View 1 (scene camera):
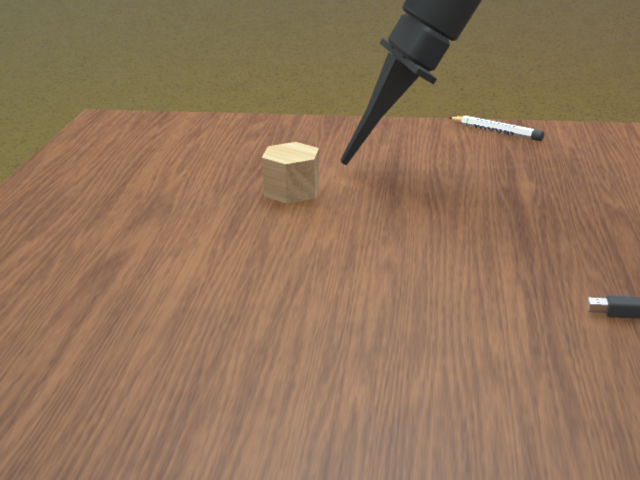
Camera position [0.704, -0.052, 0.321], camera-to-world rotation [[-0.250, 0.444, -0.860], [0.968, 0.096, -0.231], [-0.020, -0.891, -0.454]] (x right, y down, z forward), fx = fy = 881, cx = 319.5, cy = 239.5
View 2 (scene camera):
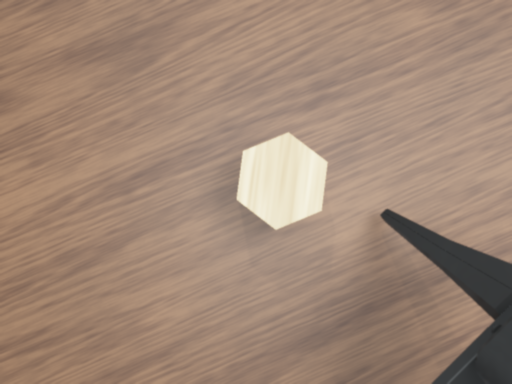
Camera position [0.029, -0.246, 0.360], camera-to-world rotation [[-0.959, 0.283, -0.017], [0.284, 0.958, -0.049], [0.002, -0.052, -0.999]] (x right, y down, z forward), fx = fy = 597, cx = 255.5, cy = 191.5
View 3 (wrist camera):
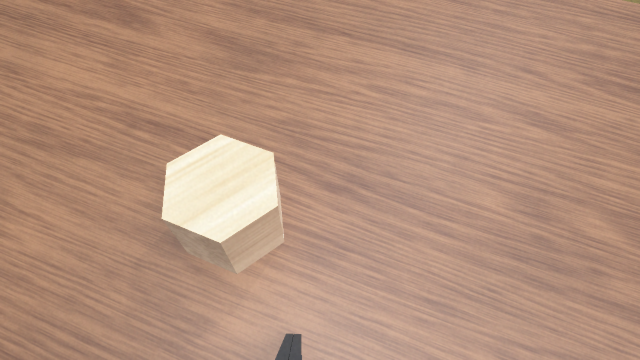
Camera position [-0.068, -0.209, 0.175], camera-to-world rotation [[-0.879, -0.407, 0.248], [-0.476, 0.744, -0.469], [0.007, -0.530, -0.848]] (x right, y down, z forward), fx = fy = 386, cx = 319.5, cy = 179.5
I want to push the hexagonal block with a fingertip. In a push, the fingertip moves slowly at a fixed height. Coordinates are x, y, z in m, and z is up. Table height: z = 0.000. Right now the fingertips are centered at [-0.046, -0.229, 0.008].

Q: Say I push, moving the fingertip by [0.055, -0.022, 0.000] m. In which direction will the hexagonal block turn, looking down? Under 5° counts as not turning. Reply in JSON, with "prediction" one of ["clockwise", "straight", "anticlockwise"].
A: {"prediction": "clockwise"}
